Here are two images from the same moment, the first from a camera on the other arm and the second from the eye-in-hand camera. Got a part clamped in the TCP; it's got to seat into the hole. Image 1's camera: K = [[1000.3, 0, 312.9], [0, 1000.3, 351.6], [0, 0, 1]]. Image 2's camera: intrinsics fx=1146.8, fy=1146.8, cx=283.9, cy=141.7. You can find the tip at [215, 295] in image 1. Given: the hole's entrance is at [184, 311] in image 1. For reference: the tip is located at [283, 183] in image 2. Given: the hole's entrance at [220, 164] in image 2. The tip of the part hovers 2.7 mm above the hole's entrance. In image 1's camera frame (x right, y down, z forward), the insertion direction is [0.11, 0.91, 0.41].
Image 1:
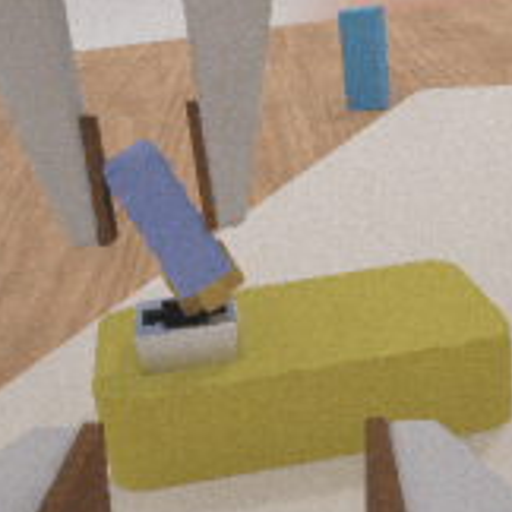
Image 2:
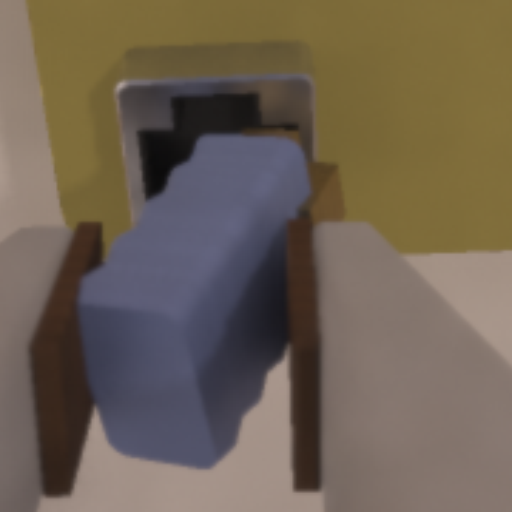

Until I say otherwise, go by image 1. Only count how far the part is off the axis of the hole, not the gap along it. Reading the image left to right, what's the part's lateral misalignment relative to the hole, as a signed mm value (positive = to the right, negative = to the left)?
+6.7 mm

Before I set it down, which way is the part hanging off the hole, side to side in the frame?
Right

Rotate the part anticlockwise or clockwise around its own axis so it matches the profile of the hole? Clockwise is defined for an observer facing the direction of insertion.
clockwise

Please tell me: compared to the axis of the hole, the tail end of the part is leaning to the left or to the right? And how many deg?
left, 22 deg

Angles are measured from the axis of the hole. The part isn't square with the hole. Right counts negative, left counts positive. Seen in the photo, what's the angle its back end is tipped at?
22°

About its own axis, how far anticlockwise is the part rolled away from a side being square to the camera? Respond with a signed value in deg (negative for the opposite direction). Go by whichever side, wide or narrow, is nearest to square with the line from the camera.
0

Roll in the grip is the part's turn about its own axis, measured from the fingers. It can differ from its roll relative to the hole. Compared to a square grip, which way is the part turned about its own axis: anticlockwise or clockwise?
anticlockwise
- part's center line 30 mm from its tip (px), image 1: [135, 170]
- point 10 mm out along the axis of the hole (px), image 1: [176, 265]
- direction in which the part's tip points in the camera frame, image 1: [0.47, 0.77, 0.43]
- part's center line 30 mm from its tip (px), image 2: [158, 366]
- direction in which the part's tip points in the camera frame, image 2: [0.36, -0.50, 0.79]
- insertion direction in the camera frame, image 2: [-0.01, -0.51, 0.86]
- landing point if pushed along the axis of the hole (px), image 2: [282, 169]
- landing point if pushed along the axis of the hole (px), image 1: [217, 308]
